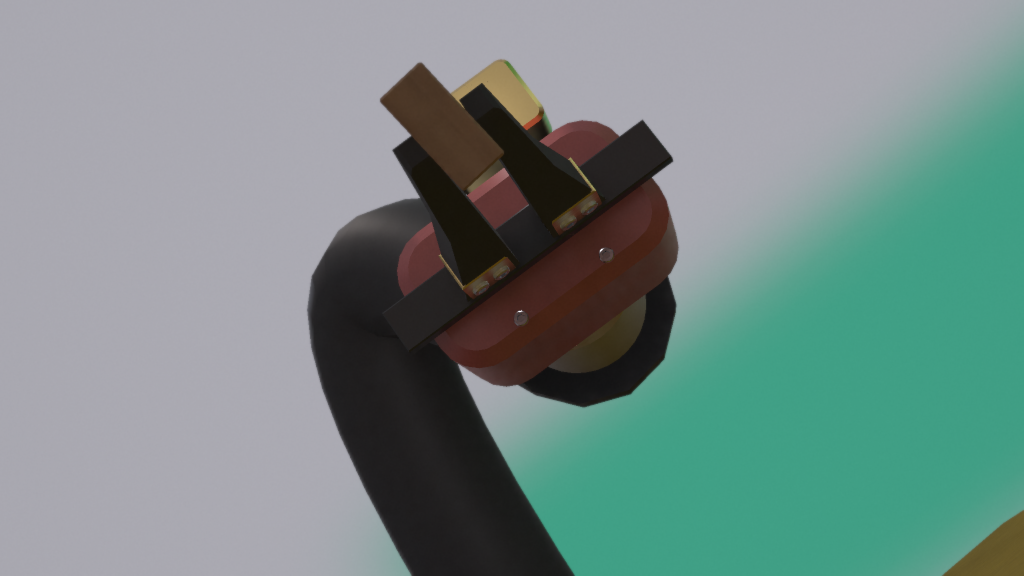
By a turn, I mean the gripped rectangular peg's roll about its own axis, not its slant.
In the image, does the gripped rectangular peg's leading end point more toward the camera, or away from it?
toward
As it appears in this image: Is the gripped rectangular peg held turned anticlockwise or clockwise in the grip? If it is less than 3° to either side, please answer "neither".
anticlockwise
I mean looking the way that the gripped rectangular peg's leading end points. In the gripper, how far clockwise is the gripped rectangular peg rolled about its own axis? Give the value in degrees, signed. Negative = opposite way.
6
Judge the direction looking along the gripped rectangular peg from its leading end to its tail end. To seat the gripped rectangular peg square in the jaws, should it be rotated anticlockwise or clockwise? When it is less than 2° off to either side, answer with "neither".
clockwise
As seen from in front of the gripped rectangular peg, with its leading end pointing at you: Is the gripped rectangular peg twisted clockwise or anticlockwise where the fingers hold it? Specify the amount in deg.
anticlockwise, 6°
